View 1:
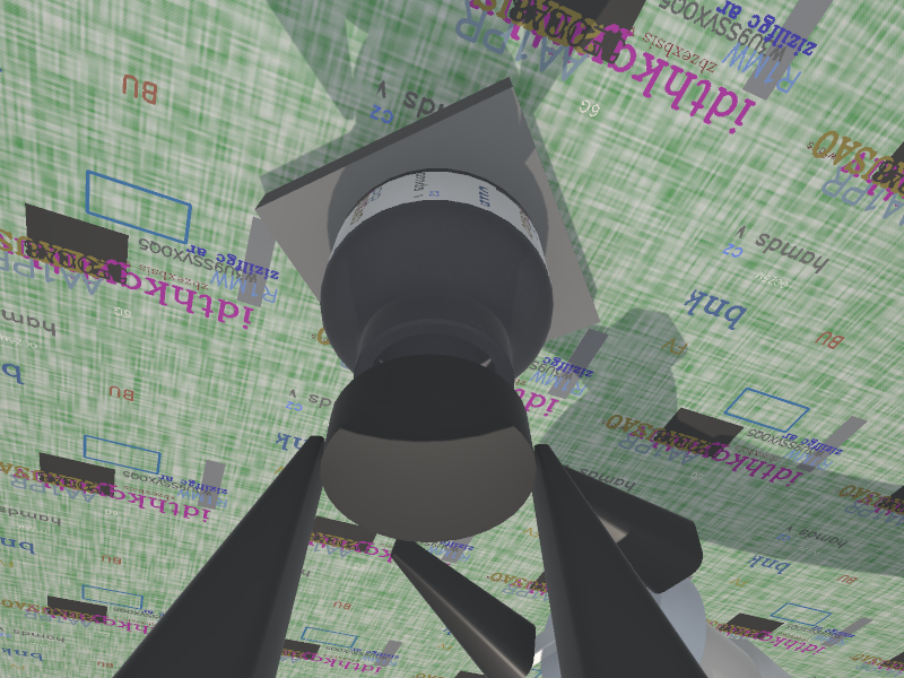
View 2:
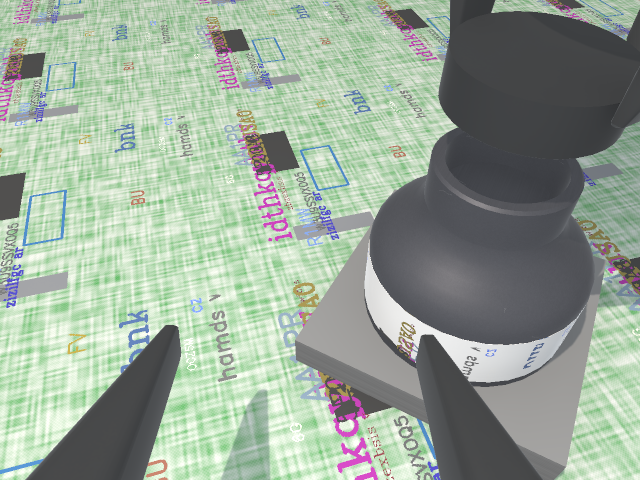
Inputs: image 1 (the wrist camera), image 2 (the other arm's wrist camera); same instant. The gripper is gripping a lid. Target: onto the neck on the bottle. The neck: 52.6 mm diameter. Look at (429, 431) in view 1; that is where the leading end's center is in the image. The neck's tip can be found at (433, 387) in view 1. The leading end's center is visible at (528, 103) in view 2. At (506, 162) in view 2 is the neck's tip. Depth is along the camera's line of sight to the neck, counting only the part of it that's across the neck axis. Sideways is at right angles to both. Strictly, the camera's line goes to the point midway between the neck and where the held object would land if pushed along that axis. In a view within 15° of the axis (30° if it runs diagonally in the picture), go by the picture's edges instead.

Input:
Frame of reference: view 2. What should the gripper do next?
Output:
Shift the lid 2.2 mm nearer to the camera. Then guide it straight on.
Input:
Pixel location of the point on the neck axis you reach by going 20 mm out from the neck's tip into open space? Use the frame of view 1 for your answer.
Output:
(432, 431)
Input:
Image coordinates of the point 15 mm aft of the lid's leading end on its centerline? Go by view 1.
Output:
(429, 471)
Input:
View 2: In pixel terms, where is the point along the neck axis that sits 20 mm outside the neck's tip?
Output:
(523, 113)
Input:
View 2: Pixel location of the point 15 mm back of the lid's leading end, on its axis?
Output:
(543, 60)
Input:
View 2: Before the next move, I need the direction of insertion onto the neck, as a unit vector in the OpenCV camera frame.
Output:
[-0.01, 0.69, 0.72]
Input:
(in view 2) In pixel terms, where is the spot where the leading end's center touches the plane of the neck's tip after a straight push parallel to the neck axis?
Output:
(509, 159)
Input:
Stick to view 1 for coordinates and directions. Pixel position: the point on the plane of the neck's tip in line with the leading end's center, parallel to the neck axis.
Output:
(431, 382)
